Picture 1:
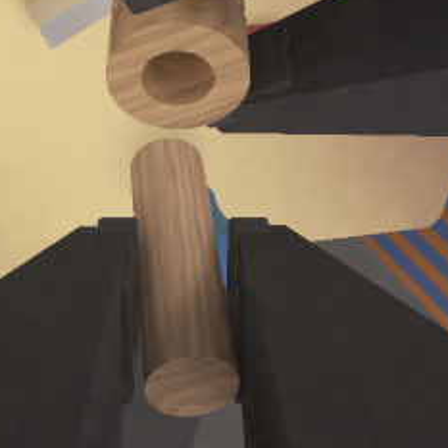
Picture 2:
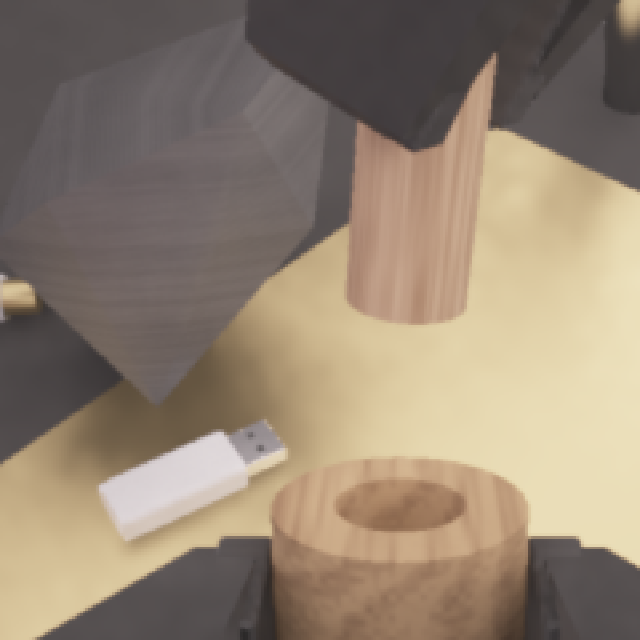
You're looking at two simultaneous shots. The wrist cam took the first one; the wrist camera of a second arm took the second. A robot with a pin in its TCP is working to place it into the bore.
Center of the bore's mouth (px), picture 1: (178, 79)
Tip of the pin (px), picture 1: (167, 167)
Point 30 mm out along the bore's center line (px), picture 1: (177, 219)
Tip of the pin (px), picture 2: (405, 299)
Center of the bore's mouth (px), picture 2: (399, 504)
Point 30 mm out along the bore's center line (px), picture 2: (399, 191)
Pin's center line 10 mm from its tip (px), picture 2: (415, 196)
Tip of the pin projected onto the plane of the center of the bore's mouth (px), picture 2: (405, 497)
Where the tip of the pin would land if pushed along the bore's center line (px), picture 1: (168, 79)
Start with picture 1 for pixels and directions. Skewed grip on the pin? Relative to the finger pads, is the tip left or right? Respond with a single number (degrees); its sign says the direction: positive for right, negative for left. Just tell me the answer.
-5.1
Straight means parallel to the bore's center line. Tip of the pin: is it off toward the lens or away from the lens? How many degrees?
Away from the lens, 8.1°
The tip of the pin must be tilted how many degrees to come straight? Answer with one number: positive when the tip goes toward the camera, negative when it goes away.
+8.1°
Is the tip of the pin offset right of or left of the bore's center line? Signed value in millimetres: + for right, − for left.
-1.6
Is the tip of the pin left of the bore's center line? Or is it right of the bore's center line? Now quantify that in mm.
1.6 mm left
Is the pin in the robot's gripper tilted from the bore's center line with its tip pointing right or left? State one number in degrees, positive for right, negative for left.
-5.0
